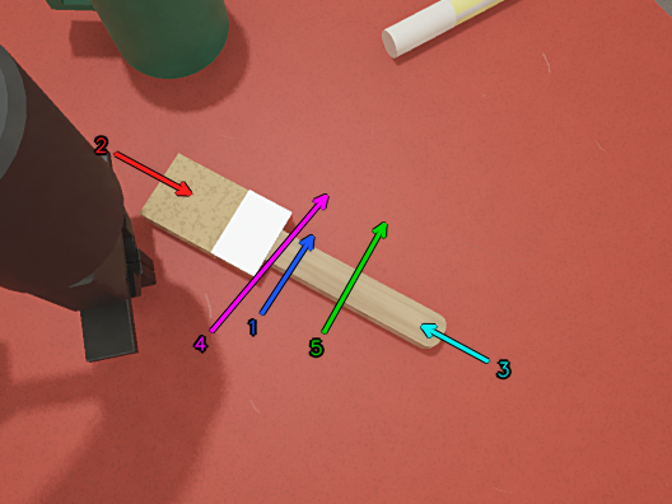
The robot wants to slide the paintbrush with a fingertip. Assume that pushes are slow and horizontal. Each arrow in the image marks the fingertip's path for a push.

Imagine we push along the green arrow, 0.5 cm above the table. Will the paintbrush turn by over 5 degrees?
Yes

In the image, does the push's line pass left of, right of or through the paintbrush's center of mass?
Right of it

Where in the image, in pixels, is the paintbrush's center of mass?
(274, 247)

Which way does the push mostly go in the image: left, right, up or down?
up
